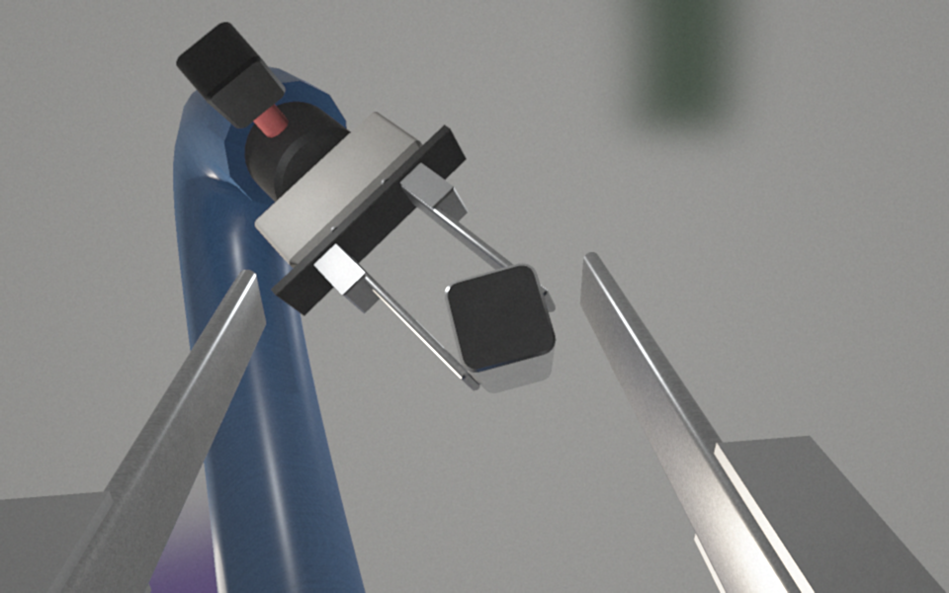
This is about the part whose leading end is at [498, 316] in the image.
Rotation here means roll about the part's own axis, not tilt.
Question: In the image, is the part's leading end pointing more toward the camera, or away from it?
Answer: toward
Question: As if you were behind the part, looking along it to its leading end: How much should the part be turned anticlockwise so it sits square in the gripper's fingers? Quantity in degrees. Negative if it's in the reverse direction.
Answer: -31
